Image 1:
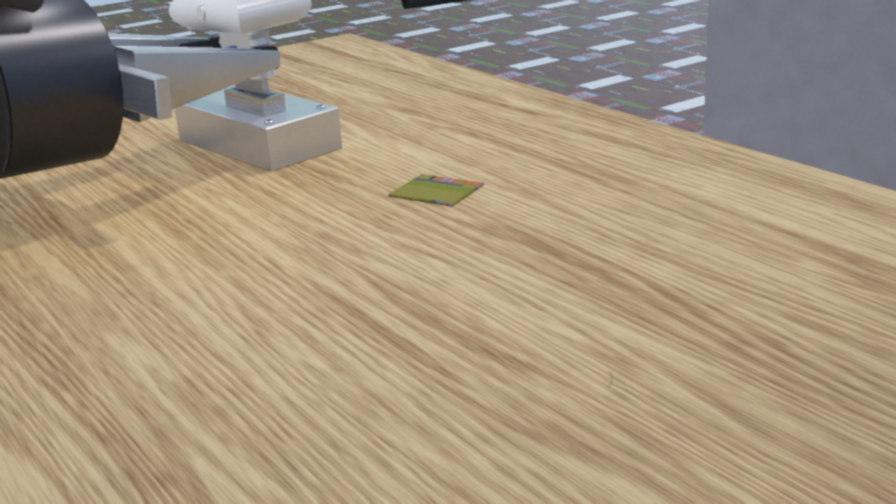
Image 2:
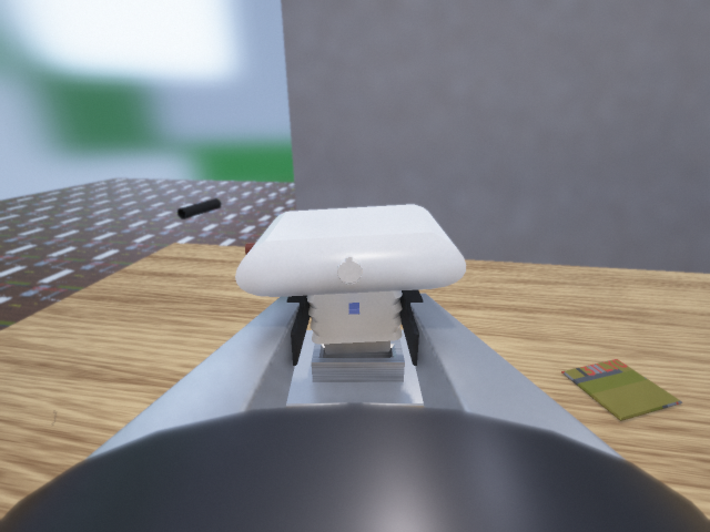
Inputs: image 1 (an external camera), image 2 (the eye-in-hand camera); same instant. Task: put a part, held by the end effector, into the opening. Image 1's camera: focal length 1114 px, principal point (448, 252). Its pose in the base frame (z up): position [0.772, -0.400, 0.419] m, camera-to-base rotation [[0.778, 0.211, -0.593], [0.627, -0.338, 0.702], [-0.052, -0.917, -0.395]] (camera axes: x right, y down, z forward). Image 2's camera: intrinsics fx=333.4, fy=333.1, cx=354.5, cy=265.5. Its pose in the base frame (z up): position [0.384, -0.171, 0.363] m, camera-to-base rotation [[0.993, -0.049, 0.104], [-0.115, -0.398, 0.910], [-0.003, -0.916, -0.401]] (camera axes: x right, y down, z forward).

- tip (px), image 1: (252, 90)
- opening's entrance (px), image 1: (253, 91)
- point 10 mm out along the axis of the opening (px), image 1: (250, 69)
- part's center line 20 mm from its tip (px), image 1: (245, 45)
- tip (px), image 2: (357, 349)
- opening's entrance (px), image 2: (357, 350)
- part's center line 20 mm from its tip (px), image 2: (354, 297)
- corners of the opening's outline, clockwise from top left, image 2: (323, 345), (391, 345), (393, 355), (322, 355)
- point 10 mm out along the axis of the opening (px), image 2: (357, 325)
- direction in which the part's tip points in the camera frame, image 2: [0.06, 0.91, 0.41]
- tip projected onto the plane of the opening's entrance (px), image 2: (357, 351)
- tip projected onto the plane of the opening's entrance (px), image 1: (252, 91)
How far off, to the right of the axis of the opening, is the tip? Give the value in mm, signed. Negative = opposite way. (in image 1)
-0.4
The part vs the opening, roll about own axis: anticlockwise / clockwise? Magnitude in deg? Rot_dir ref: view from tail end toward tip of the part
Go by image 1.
0°
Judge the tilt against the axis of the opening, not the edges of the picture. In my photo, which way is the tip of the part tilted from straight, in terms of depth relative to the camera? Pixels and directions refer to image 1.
Toward the camera
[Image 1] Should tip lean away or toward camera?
away
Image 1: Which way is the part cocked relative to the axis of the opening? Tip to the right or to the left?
right
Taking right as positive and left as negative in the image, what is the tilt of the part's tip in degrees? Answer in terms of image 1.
2°
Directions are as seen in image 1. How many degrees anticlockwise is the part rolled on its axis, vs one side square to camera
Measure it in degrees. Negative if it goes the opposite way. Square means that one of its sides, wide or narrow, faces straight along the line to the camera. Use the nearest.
33
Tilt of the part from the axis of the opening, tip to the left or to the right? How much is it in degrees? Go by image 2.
3° right
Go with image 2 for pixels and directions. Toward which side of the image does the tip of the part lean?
Right
